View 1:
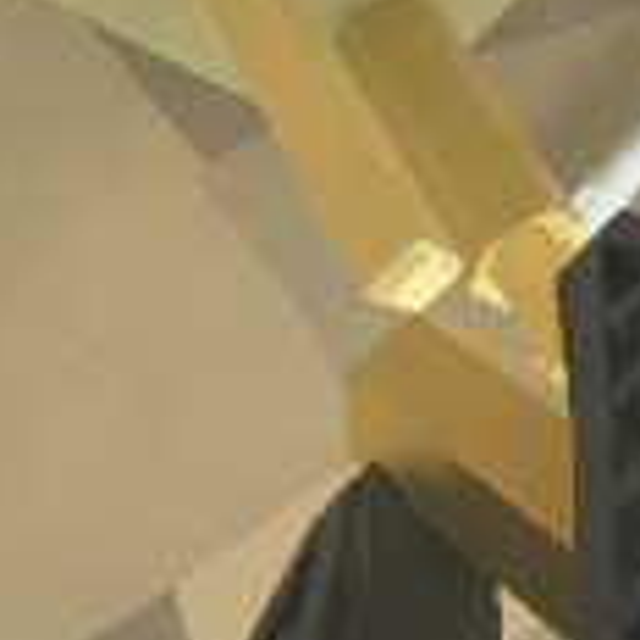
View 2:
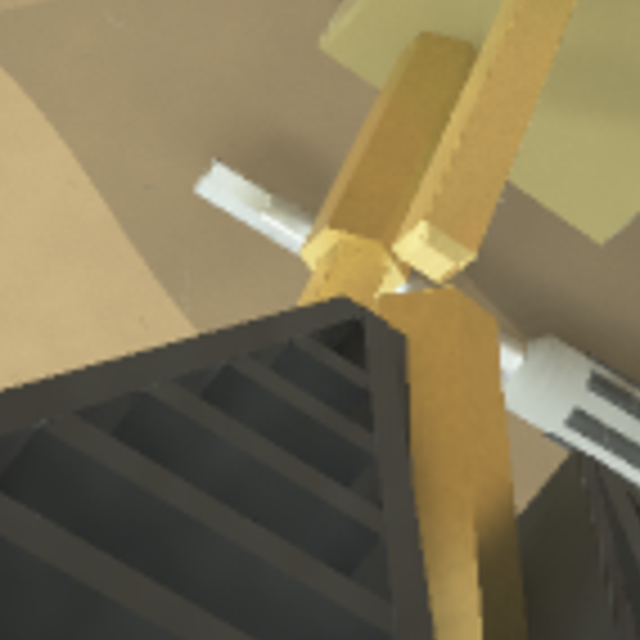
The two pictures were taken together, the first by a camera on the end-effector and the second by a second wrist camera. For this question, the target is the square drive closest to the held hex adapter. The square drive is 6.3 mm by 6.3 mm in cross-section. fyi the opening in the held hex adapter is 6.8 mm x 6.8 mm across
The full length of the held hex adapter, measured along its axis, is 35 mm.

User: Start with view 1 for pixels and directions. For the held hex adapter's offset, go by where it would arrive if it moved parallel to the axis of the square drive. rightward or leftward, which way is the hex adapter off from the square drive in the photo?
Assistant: leftward
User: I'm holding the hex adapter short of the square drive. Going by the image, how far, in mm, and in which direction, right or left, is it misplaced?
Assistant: 4 mm, left
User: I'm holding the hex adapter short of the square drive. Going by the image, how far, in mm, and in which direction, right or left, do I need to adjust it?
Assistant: 4 mm, right
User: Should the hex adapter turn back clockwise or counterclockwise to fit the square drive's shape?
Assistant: clockwise
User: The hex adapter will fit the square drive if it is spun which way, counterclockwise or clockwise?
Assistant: clockwise
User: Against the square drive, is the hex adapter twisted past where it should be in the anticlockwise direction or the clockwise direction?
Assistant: anticlockwise
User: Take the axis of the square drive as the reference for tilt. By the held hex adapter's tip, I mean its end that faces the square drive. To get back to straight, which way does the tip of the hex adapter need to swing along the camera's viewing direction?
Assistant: Toward the camera
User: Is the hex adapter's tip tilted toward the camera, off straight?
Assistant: No.
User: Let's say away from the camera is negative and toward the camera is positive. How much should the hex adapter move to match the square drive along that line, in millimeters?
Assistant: -7 mm
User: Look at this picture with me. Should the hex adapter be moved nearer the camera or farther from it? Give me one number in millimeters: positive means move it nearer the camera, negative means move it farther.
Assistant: -7 mm
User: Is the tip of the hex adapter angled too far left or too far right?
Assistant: Too far left
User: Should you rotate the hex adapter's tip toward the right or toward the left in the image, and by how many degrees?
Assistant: Toward the right, 16°
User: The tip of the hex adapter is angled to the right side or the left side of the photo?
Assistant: It is angled to the left side.
